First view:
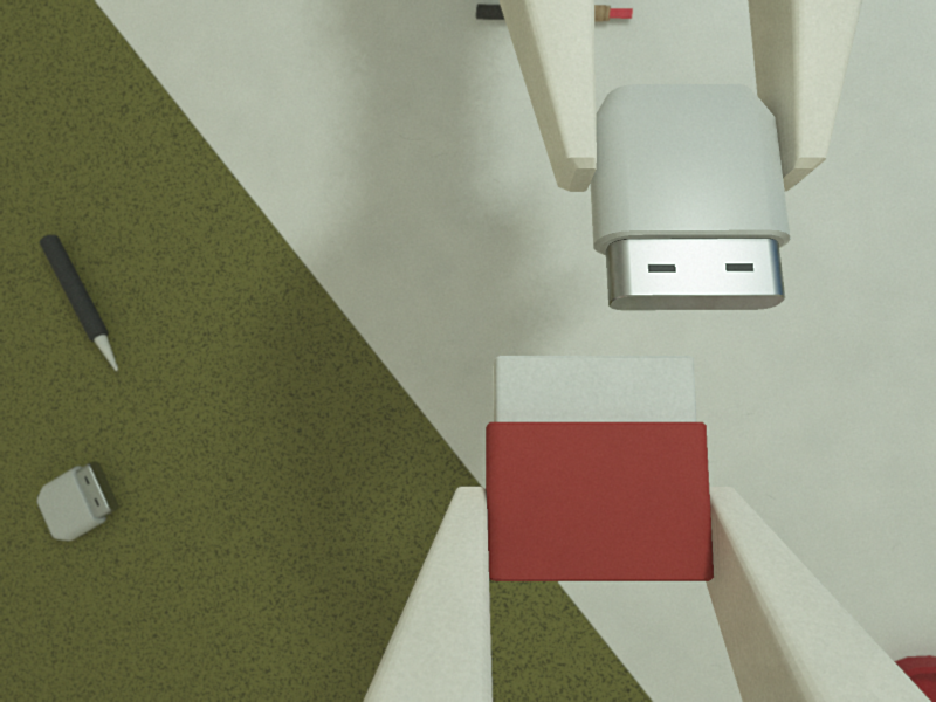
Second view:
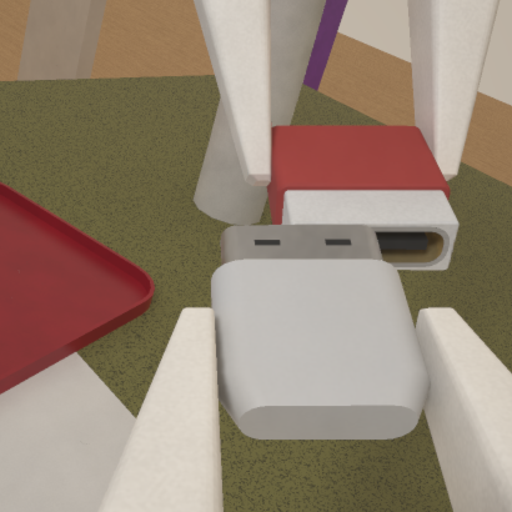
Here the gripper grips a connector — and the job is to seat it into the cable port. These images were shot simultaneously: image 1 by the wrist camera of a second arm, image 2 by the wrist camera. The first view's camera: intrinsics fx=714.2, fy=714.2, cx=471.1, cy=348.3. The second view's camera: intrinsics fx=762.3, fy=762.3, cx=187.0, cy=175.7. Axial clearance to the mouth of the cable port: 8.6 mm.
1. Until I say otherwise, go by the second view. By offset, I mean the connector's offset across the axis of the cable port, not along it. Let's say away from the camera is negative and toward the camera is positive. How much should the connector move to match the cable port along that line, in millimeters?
-13 mm
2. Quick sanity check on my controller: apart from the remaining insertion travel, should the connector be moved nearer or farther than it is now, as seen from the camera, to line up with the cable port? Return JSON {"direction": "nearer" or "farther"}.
{"direction": "farther"}
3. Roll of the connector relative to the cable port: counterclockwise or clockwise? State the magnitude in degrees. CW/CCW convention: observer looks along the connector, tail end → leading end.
0°
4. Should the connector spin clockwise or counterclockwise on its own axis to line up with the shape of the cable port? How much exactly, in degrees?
0°
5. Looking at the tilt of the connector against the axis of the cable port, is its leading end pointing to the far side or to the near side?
near side
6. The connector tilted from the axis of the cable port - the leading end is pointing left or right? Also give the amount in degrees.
2° right
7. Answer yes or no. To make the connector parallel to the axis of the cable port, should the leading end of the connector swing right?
no
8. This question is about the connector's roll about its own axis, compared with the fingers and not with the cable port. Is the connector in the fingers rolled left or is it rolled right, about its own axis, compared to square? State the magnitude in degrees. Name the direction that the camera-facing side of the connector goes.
0°
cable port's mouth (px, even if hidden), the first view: [589, 360]
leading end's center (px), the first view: [695, 303]
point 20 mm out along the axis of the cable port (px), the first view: [586, 253]
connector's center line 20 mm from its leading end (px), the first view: [686, 195]
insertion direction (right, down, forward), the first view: [0.00, 0.99, -0.15]
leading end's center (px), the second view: [297, 239]
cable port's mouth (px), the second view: [371, 247]
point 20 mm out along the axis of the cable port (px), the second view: [393, 315]
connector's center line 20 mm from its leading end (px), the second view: [311, 321]
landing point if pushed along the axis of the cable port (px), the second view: [292, 212]
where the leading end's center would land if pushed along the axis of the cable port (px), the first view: [698, 353]
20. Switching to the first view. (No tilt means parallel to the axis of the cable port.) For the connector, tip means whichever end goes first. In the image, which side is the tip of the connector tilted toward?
Right
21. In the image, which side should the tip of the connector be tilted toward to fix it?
Left
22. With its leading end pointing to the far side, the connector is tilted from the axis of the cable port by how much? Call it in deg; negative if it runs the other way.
-6
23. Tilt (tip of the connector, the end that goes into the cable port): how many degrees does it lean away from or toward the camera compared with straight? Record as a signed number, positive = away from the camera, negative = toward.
-6°
